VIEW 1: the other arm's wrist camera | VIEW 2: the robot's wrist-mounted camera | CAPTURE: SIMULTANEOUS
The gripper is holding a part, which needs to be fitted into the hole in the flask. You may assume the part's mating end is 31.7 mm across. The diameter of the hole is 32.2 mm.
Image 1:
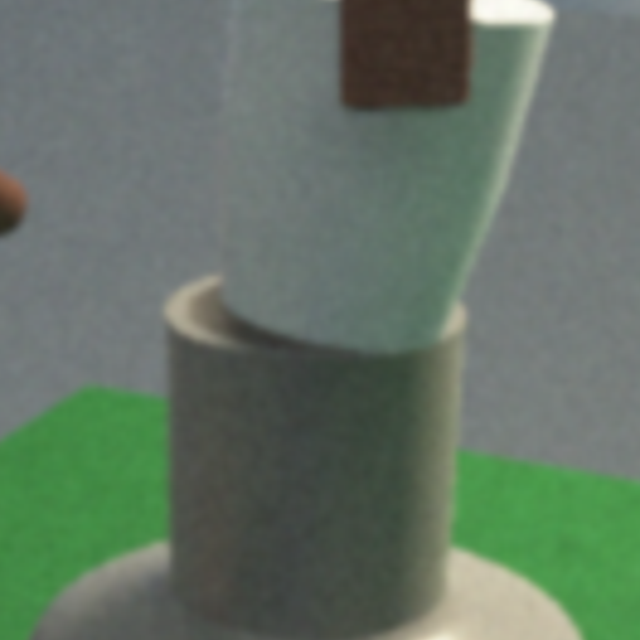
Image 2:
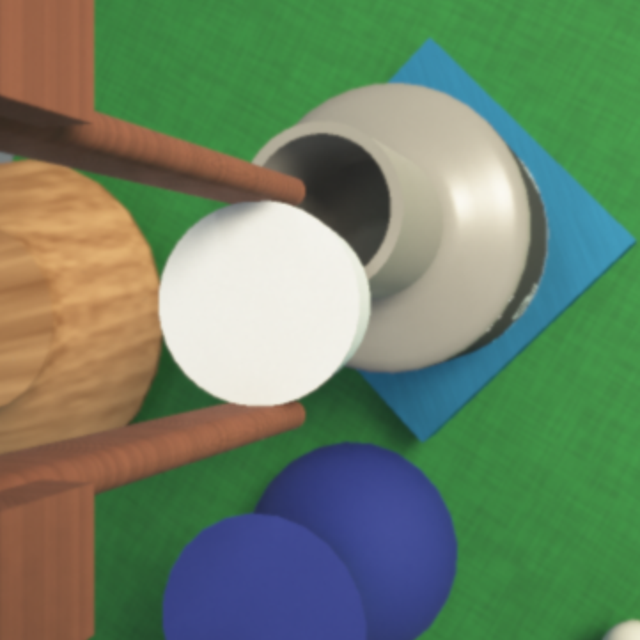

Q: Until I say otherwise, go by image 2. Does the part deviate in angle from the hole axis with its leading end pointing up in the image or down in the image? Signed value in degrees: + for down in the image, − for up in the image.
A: 1
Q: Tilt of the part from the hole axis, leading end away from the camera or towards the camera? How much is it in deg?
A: away, 9 deg
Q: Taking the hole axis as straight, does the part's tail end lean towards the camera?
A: yes
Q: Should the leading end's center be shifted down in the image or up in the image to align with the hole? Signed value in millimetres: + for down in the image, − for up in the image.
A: -19.5
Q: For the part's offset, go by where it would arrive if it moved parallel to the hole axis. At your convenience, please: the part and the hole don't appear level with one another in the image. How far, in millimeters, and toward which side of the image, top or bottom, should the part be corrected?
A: Toward the top, 19.5 mm
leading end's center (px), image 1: (332, 310)
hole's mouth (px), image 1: (314, 309)
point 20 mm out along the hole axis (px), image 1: (319, 147)
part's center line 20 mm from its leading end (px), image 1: (366, 135)
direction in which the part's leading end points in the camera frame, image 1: [-0.16, 0.87, 0.46]
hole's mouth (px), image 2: (318, 209)
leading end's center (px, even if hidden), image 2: (306, 302)
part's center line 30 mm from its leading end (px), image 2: (267, 303)
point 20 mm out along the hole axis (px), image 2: (279, 198)
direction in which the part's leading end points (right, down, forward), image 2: [0.11, 0.00, 0.99]
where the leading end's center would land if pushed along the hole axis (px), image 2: (317, 302)
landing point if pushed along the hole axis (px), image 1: (330, 362)
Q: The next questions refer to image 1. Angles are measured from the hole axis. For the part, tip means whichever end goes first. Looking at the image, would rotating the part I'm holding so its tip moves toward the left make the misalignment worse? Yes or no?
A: Yes
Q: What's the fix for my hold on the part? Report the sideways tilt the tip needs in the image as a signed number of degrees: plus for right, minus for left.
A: 9°
